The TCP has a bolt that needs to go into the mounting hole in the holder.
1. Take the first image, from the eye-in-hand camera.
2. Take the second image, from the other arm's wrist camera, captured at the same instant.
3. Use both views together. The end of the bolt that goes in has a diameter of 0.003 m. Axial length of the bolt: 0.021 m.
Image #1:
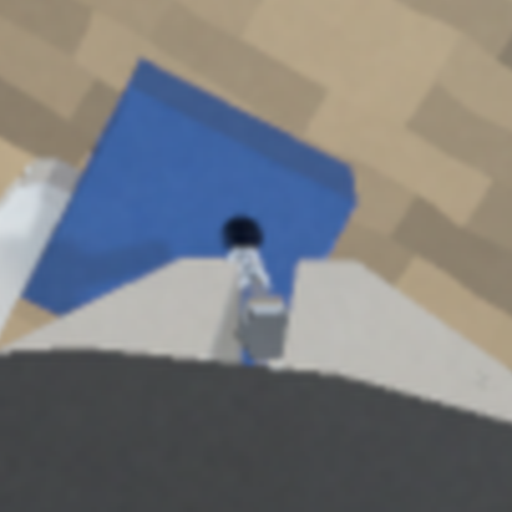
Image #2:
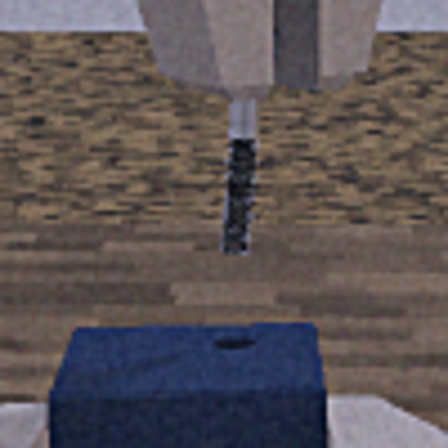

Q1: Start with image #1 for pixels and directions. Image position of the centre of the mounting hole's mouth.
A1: (241, 236)
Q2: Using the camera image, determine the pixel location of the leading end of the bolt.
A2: (242, 262)
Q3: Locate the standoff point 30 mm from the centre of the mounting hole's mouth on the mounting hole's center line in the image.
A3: (232, 334)
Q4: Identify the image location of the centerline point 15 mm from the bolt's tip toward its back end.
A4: (260, 312)
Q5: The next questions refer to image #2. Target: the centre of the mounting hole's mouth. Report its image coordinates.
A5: (232, 343)
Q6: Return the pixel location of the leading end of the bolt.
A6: (234, 253)
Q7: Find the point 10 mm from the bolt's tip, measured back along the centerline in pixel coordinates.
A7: (243, 148)
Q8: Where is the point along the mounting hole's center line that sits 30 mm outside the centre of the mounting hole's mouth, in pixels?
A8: (225, 28)
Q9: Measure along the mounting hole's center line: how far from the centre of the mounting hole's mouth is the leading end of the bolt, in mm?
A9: 9 mm
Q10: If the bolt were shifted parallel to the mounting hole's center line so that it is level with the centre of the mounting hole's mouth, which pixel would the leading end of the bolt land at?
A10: (236, 343)
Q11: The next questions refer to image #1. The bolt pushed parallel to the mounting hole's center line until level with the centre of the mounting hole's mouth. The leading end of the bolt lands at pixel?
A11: (244, 236)
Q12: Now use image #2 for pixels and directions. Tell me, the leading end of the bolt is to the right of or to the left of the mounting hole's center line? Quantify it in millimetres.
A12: 0 mm
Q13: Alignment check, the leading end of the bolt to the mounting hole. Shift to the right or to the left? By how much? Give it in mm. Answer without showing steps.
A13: 0 mm
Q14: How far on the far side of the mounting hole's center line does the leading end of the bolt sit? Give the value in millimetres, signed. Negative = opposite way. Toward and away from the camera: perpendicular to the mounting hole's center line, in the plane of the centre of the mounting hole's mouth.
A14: 0
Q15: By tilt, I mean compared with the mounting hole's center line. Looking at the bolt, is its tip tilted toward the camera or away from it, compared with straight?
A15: toward
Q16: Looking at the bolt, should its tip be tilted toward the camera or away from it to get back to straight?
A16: away
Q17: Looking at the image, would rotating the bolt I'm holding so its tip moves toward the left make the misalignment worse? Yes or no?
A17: Yes
